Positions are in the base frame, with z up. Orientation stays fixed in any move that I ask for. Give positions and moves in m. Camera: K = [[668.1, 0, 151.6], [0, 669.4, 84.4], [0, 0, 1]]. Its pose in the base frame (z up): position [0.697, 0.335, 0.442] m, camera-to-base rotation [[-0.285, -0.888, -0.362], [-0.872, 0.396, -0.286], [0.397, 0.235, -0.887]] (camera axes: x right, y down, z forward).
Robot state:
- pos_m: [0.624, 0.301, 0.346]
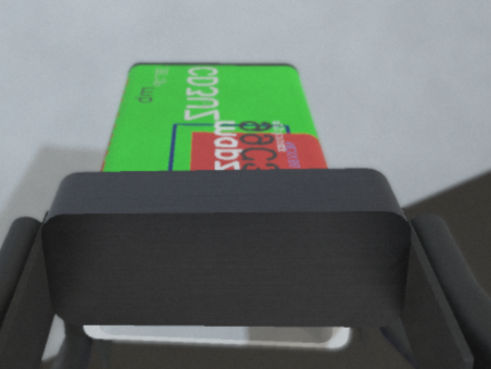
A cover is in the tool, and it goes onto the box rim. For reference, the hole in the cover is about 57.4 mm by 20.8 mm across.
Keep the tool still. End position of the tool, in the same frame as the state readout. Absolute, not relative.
[0.624, 0.301, 0.346]
